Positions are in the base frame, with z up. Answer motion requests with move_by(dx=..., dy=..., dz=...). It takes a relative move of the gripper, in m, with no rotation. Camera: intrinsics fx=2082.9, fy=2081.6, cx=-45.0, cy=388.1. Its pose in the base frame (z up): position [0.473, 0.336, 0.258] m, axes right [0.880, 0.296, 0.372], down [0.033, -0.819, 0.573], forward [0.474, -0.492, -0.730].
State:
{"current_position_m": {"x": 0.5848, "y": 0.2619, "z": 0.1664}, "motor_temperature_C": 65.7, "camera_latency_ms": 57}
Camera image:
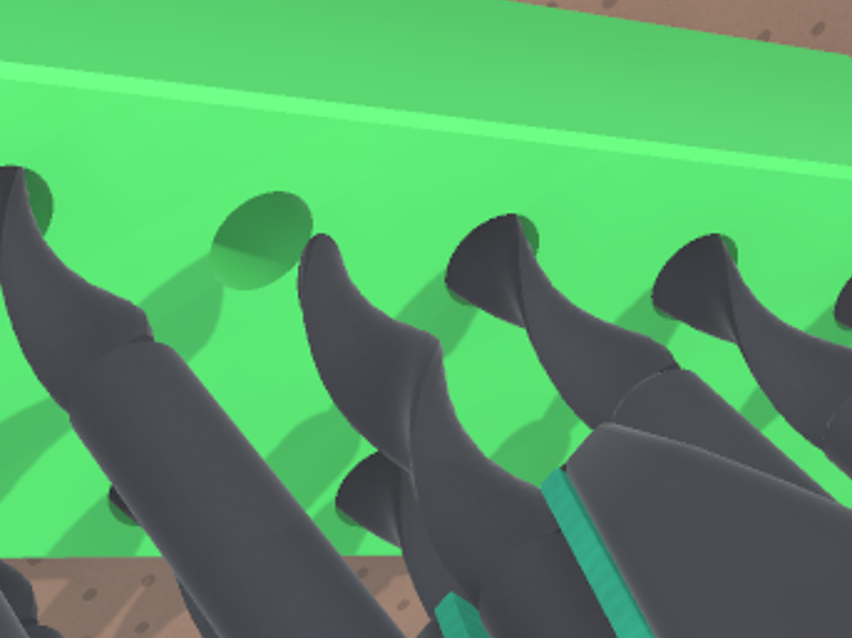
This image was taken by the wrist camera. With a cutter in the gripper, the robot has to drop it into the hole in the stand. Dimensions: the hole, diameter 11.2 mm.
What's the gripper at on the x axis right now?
0.5848
